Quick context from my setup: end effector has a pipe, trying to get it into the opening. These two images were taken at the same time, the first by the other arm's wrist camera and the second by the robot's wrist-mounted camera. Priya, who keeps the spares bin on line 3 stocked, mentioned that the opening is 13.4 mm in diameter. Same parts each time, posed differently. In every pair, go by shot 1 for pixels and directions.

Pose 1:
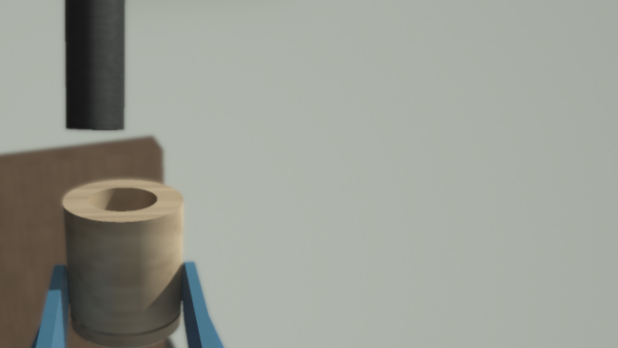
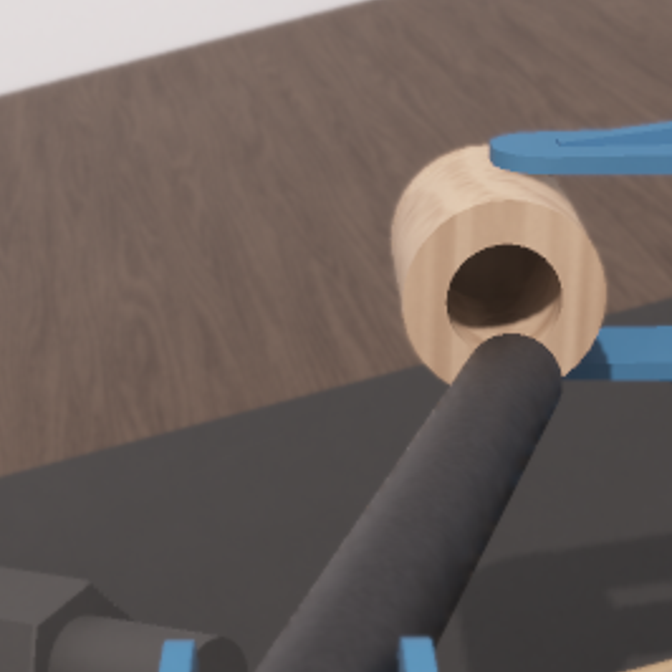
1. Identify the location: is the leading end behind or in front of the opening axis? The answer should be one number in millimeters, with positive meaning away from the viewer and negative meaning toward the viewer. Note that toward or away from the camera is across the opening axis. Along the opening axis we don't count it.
0.4
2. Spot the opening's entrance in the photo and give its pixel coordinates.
(123, 198)
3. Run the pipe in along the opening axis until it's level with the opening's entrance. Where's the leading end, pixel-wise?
(98, 198)
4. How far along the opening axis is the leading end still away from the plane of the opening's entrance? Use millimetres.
13.7 mm

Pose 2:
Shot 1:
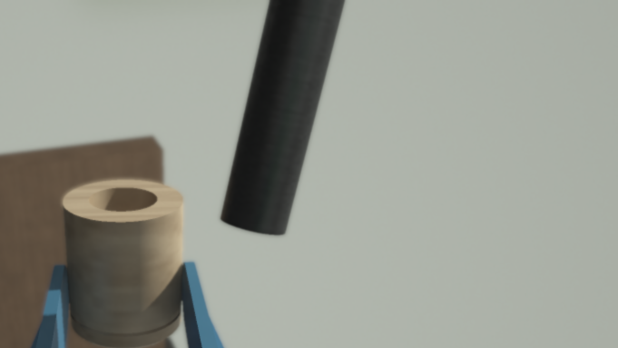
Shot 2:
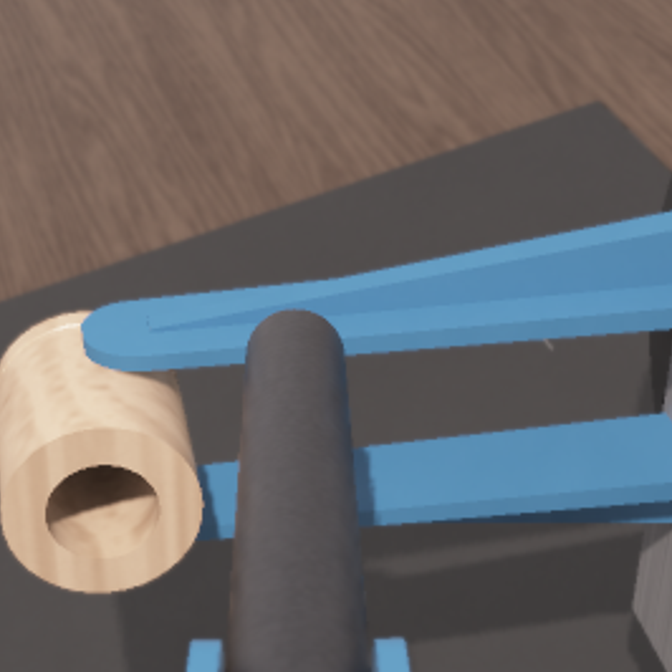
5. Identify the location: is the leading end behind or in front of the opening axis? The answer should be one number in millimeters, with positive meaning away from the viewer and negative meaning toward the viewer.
-20.0
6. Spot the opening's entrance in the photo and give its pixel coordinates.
(123, 198)
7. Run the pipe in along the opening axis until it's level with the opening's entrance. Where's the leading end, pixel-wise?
(251, 243)
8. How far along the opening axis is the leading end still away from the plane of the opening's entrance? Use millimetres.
3.2 mm

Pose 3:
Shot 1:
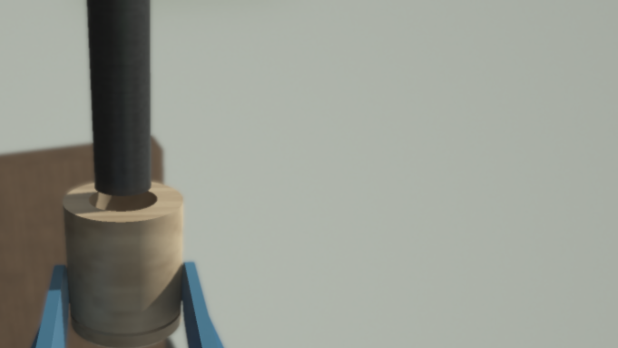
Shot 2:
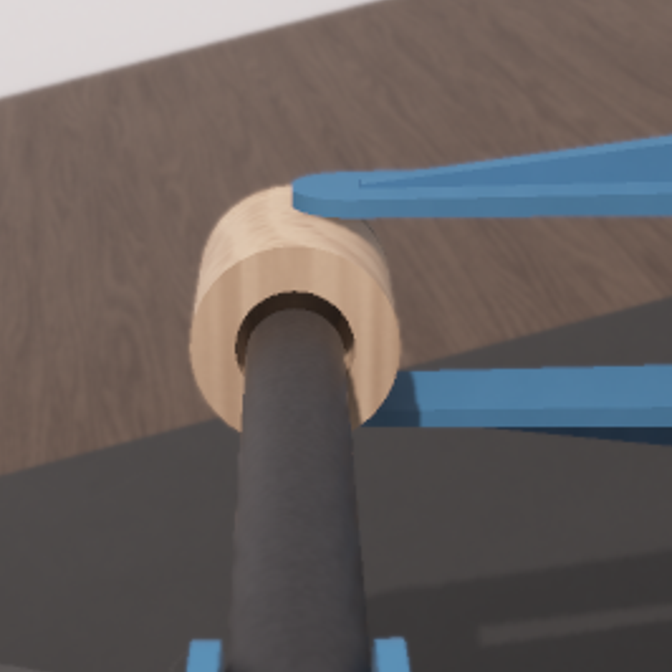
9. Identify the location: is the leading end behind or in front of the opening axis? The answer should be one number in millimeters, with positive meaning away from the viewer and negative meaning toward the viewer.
0.0
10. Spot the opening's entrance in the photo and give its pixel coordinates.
(123, 198)
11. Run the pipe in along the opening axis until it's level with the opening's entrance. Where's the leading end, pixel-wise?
(123, 198)
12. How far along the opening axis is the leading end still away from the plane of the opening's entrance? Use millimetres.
2.6 mm

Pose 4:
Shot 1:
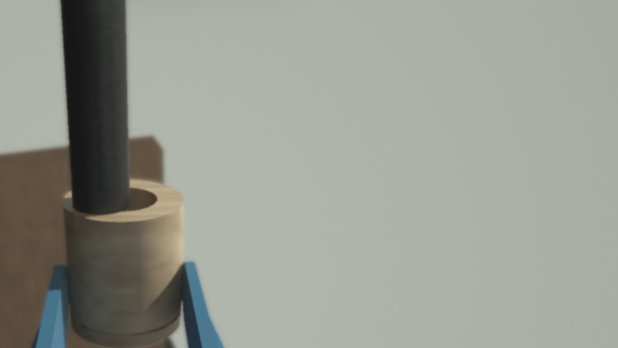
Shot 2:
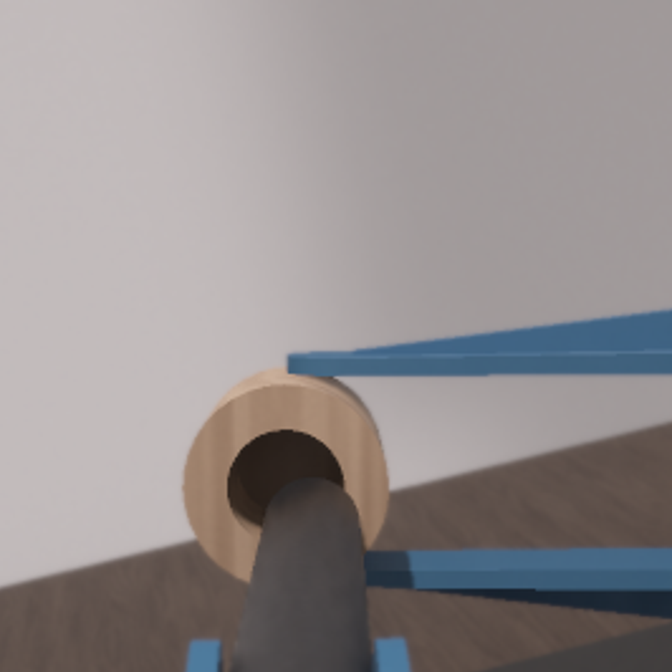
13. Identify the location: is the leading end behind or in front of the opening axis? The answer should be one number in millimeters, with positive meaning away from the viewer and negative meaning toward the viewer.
-2.9
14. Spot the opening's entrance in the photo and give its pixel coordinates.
(123, 198)
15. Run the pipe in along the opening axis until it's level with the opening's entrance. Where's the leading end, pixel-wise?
(101, 204)
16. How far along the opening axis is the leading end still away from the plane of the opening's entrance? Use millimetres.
0.2 mm

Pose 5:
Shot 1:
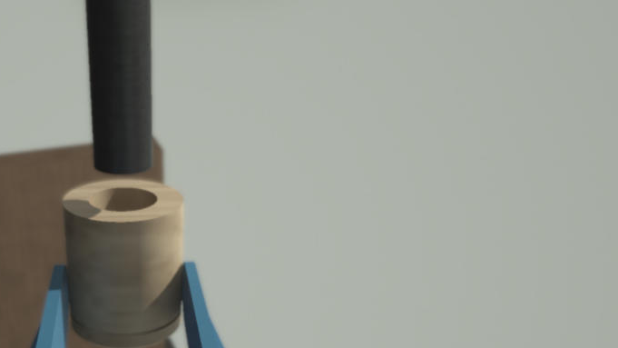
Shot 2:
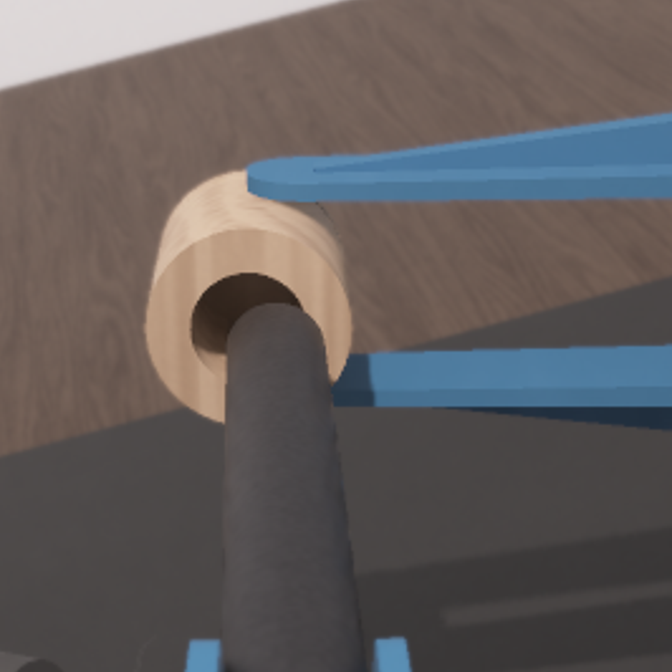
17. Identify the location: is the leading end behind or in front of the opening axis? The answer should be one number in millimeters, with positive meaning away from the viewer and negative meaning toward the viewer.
-3.1
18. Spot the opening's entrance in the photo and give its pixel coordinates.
(123, 198)
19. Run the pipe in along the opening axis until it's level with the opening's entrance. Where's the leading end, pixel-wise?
(124, 204)
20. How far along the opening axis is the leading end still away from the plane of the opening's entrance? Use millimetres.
7.8 mm
